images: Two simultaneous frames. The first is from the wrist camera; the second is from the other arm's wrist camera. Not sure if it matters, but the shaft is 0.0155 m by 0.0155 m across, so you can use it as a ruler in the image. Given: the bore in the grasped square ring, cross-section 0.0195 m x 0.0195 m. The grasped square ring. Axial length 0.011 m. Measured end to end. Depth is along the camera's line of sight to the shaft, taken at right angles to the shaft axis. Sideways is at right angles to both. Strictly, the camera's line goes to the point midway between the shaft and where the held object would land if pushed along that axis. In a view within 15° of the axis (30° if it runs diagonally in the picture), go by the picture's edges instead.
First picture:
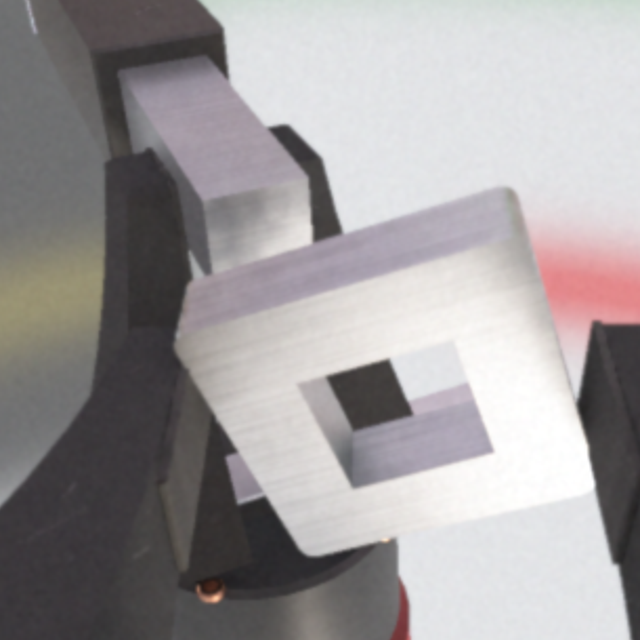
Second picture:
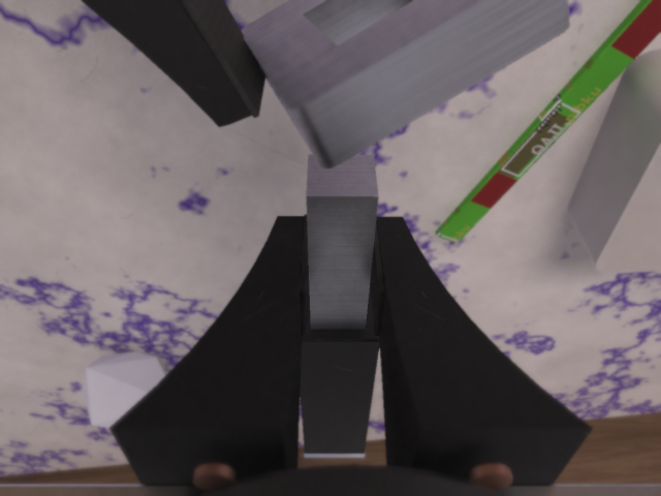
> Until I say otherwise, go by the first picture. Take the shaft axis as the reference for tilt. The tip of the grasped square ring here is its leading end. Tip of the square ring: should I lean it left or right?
Left.

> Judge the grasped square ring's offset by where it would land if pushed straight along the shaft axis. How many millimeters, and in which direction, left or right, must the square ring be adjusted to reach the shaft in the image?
5.0 mm, left

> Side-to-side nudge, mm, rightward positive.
-5.0 mm

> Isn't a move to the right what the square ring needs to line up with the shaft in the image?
No

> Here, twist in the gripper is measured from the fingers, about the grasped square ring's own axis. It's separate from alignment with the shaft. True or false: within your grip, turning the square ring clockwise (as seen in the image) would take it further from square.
False

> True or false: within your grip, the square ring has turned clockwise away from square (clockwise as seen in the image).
False

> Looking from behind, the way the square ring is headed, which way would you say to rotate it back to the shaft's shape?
Clockwise.

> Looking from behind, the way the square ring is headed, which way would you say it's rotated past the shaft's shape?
Counterclockwise.

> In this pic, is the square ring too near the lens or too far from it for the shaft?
Too far
